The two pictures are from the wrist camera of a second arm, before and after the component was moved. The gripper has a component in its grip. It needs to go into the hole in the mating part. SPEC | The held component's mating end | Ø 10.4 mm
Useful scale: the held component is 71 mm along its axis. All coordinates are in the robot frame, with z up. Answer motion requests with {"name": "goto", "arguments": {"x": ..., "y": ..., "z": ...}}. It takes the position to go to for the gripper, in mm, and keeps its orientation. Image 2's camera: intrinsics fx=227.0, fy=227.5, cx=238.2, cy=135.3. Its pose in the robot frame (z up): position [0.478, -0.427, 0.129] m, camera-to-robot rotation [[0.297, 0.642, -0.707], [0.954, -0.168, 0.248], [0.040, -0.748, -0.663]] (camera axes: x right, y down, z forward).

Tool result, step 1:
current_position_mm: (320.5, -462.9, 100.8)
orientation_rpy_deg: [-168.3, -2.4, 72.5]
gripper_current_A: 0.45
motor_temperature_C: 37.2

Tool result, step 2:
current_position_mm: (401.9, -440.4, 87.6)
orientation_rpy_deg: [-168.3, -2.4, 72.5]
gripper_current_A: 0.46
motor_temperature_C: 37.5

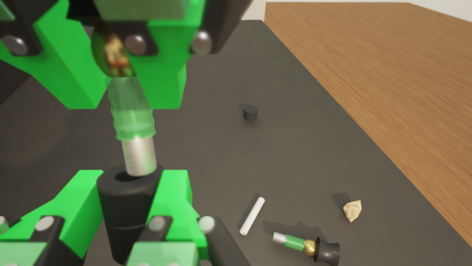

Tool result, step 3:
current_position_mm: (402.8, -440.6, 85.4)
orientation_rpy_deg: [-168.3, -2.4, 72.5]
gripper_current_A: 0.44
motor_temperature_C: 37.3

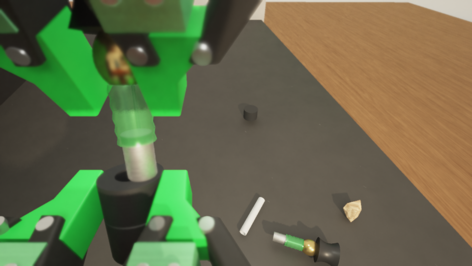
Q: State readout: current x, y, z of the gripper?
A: (402.8, -440.6, 85.4)
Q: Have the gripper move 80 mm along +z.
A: {"name": "goto", "arguments": {"x": 402.8, "y": -440.6, "z": 165.4}}
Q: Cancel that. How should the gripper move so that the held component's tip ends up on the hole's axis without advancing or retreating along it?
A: {"name": "goto", "arguments": {"x": 400.2, "y": -445.1, "z": 84.7}}
